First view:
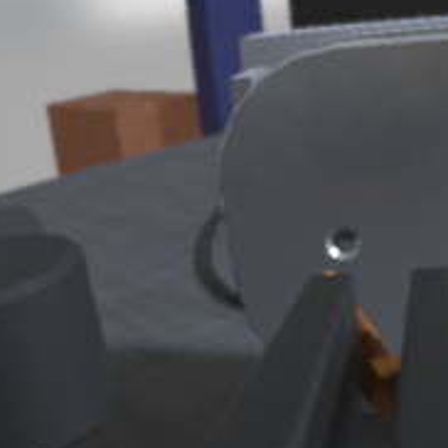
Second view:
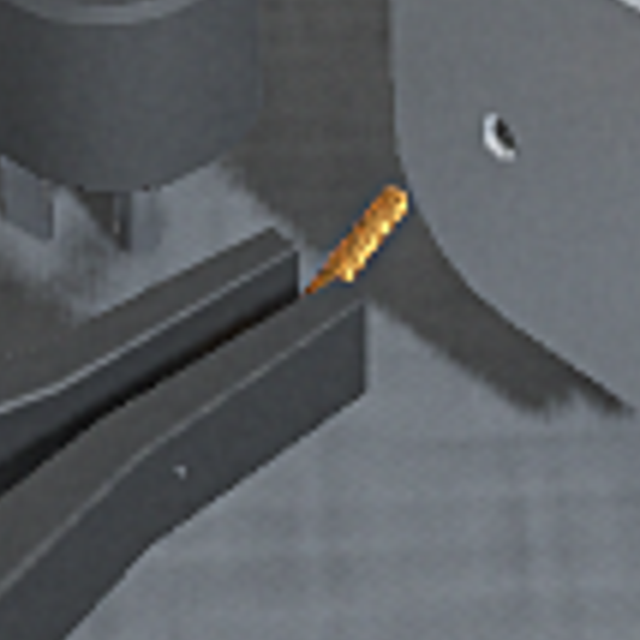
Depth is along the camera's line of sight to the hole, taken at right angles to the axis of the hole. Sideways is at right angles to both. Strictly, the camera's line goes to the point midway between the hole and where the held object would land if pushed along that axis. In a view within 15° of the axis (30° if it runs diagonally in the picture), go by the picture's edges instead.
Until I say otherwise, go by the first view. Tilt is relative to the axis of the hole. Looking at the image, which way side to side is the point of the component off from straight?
Left
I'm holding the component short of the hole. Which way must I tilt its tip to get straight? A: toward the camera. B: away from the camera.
A
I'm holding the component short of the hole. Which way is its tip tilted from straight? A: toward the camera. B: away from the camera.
B
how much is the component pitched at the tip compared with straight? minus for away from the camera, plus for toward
-9°
